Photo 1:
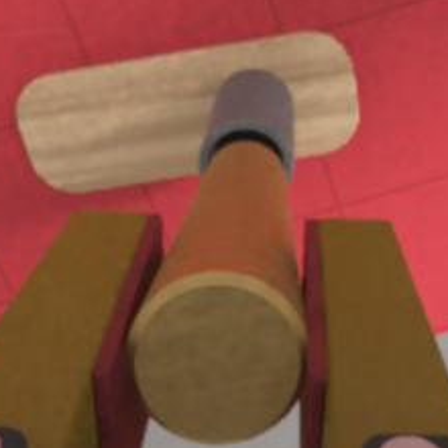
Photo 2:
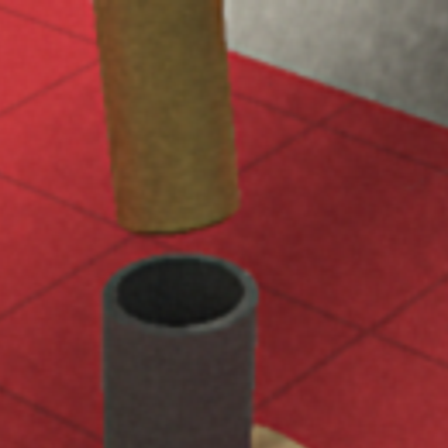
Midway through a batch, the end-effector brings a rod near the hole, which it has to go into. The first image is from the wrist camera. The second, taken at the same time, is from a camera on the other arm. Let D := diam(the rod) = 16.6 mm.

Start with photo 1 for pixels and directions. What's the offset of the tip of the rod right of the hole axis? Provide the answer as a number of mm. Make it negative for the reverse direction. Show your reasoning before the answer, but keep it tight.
Tip at (246, 179), hole at (246, 166)
Gap along the axis ≈ 10.3 mm
Pushed straight in, it lands at (248, 160)
Its miss has a component of 1.7 px right
Scale that way ≈ 4.49 px/mm
Offset = 1.7 / 4.49 = 0.4 mm
Answer: +0.4
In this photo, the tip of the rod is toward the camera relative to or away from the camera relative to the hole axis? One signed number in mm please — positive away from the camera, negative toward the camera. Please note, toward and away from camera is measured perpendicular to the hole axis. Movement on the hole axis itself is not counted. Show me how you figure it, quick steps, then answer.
Photo 1: tip at (246, 179), hole at (246, 166)
Photo 2: tip at (178, 219), hole at (179, 291)
Let g be the gap along the axis, d the offset away from photo 1's camera, and s the offset to the right in photo 1
s ≈ 0.4 mm
In photo 1 it looks 2.8 mm out along the axis: 0.4 g + 0.91 d = 2.8
In photo 2 it looks 9.6 mm out along the axis: 0.85 g - 0.48 d + 0.21 s = 9.6
Solving: g = 10.4 mm, d = -1.5 mm
Answer: -1.5
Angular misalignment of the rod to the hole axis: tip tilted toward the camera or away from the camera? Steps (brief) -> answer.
If it were straight, the rod would be seen about 25° from end-on
It's seen about 10° from end-on
Its back end leans 25 - 10 = 15° toward the camera, so its tip points away from the camera
Answer: Away
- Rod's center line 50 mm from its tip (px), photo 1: (237, 236)
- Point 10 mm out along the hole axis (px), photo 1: (243, 184)
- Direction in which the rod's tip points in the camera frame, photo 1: [-0.06, -0.17, 0.98]
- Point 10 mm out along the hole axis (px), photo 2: (180, 226)
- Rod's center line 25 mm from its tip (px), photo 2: (160, 28)
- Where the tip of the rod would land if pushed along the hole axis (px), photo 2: (177, 286)
